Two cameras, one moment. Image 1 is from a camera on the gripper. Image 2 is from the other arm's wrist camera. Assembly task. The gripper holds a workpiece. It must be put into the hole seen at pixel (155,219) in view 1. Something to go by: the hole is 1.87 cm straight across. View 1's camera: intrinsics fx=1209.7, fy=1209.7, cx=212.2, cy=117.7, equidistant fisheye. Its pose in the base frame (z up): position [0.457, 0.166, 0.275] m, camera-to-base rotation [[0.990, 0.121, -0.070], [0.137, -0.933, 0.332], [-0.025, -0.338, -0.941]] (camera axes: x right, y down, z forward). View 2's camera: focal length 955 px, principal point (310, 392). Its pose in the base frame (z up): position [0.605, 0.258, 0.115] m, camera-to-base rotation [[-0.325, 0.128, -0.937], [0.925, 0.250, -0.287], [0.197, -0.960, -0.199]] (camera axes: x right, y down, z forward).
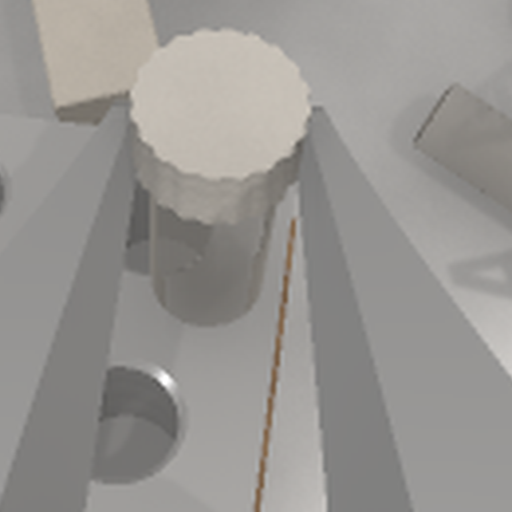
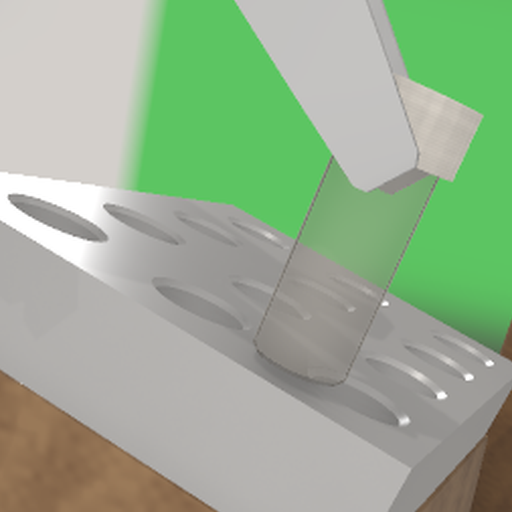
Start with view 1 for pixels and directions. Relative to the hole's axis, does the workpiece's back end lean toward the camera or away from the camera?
toward
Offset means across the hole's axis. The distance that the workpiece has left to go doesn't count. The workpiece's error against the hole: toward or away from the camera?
Toward
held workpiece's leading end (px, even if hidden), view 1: (206, 277)
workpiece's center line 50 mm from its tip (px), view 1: (220, 105)
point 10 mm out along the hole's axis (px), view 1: (153, 187)
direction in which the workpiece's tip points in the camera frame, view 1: [-0.04, 0.54, 0.84]
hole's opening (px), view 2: (358, 395)
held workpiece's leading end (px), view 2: (297, 364)
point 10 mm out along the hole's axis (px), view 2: (383, 349)
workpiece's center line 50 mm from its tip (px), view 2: (417, 93)
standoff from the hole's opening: 2 mm
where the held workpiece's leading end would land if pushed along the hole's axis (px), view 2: (292, 373)
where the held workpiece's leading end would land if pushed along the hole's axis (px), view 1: (206, 283)
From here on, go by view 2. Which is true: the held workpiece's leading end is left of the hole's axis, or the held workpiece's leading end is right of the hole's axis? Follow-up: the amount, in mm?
left, 12 mm
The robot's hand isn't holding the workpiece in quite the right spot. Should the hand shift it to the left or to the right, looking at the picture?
It should shift it to the right.
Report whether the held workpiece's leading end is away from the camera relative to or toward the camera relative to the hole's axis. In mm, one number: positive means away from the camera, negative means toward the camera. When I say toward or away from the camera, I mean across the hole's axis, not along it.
-8
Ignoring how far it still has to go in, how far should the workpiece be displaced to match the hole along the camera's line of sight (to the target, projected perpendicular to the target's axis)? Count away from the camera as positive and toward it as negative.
+8 mm
